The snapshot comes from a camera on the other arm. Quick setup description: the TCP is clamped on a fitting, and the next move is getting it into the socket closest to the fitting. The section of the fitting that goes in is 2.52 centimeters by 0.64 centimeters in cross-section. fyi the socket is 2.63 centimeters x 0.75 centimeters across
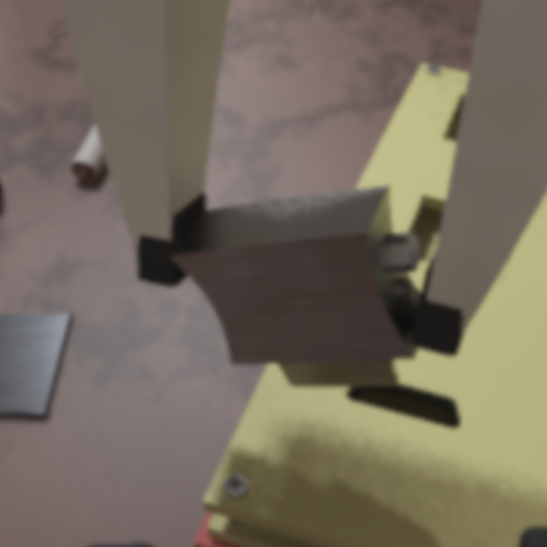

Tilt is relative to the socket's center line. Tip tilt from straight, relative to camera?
5° toward the camera.
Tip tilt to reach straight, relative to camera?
5° away from the camera.
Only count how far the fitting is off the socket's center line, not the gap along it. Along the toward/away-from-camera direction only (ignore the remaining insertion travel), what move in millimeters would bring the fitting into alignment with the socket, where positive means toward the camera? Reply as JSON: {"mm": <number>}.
{"mm": -12.7}
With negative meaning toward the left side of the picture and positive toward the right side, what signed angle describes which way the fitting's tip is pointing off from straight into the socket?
+22°
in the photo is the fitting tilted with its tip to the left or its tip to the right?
right
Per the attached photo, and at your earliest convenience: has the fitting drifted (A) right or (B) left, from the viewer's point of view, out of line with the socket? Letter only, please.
B
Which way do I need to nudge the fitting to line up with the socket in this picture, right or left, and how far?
Right, 13.5 mm
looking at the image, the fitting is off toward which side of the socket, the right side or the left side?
the left side
